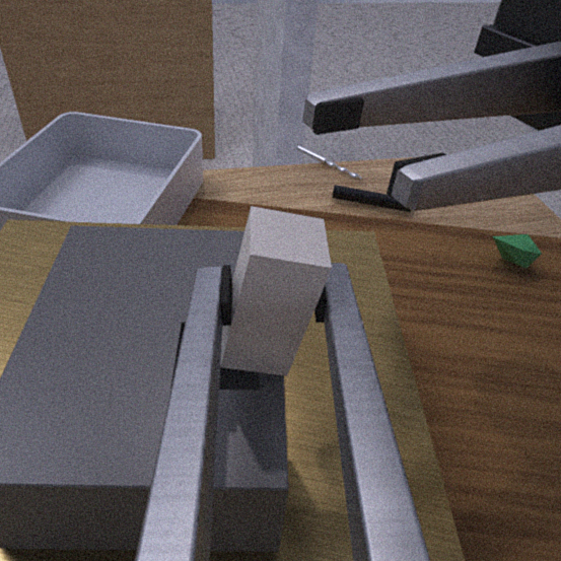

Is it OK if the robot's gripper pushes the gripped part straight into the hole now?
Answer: No. Tilt the gripped part's tail end 10° left, pivoting on its tip. Move the gripped part 9.7 mm left. Then slide it straight in.
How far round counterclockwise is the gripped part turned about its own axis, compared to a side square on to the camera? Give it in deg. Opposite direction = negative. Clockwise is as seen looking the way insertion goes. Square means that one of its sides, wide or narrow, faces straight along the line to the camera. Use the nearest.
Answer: 13
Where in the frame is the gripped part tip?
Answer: x=254, y=345
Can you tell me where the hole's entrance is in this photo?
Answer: x=219, y=354
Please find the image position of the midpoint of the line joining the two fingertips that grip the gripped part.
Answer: x=271, y=274
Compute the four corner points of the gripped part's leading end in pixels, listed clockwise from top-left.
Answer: x=223, y=317, x=284, y=326, x=287, y=376, x=220, y=367
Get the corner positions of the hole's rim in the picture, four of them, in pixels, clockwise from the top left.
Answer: x=181, y=321, x=262, y=324, x=262, y=390, x=170, y=388
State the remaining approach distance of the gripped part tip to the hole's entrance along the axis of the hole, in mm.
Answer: 3.8 mm
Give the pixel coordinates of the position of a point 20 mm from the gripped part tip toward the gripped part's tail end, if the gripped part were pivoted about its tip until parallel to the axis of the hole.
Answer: x=256, y=293
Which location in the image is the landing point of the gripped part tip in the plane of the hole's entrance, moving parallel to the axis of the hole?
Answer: x=253, y=354
